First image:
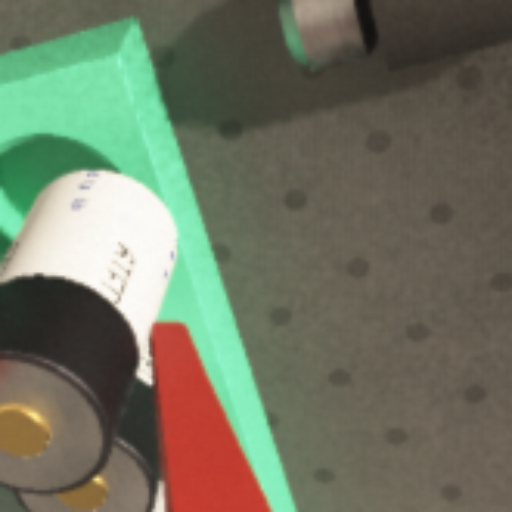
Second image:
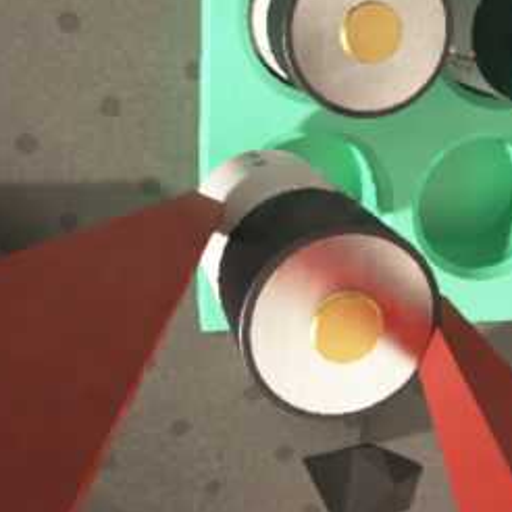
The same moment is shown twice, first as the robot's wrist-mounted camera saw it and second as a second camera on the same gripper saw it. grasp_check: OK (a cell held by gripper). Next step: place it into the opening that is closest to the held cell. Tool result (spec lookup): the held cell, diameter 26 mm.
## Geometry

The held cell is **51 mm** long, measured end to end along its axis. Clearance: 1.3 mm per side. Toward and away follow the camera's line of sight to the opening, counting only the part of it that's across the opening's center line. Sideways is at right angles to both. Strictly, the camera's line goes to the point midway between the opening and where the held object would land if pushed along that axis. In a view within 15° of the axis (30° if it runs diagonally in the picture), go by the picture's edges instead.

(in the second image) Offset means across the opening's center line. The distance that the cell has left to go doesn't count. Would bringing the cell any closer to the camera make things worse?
Yes
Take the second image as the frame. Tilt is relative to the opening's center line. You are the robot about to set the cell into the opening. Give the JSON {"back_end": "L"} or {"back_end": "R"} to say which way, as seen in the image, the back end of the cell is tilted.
{"back_end": "R"}
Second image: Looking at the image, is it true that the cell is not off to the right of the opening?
Yes
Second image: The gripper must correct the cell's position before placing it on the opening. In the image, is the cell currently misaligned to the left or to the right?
To the left
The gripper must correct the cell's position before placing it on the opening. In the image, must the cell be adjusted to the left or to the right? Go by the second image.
To the right
